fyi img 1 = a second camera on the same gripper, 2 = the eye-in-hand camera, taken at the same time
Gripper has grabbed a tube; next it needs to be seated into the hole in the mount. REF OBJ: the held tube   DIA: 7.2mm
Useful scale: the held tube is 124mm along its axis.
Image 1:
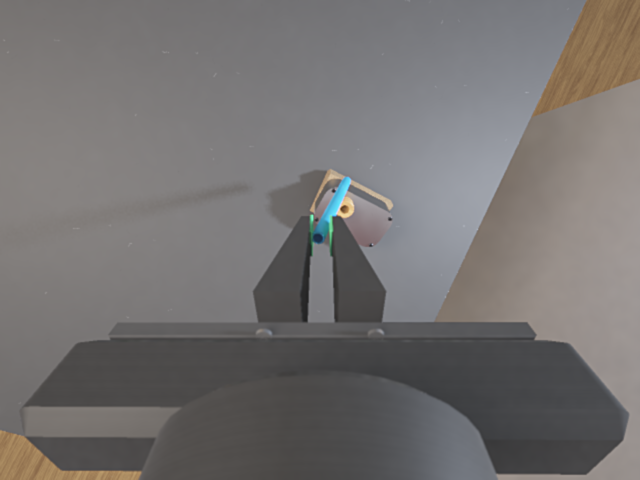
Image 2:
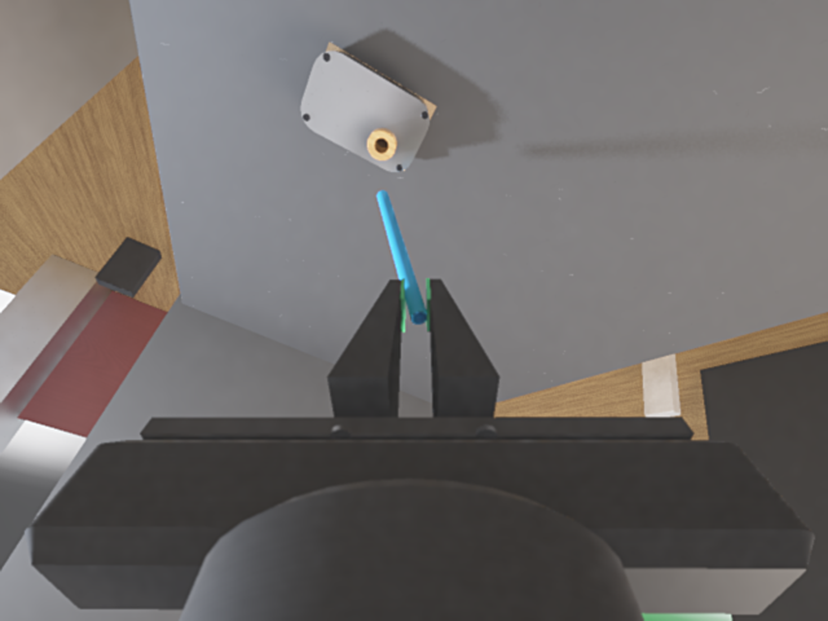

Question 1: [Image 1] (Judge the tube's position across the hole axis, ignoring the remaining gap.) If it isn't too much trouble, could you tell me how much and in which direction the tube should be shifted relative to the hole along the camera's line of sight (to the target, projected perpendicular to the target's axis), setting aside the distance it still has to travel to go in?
28.8 mm away from the camera
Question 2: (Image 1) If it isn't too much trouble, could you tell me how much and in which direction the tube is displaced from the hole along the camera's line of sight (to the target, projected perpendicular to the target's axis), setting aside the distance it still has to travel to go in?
28.8 mm toward the camera
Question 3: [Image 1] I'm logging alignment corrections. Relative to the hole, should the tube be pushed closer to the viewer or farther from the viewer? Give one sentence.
It should be pushed farther from the viewer.
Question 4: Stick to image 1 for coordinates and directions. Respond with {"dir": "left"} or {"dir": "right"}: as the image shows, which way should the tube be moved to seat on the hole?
{"dir": "left"}
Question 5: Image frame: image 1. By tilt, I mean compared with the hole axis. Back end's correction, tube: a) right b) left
a
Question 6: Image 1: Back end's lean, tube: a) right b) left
b
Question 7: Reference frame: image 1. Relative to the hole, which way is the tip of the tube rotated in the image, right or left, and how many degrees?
Right, 9 degrees
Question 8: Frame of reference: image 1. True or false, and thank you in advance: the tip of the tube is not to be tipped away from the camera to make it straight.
True
